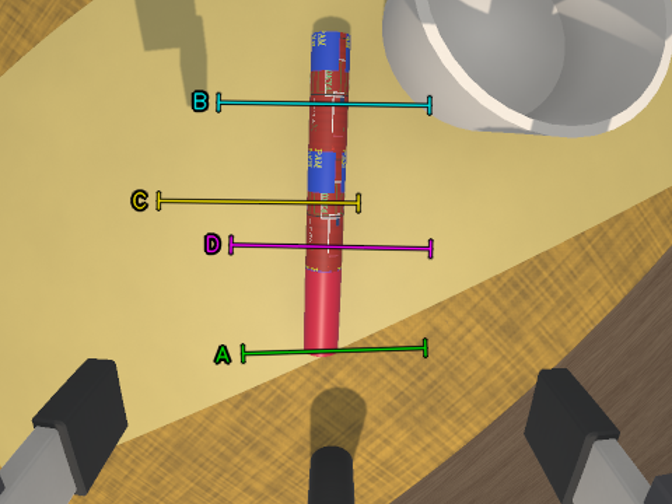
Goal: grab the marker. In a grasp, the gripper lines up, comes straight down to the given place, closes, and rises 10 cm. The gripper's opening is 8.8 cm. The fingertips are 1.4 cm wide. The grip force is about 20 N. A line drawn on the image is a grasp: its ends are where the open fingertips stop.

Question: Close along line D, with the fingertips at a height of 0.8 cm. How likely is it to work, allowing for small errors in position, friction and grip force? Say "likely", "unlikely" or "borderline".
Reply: likely
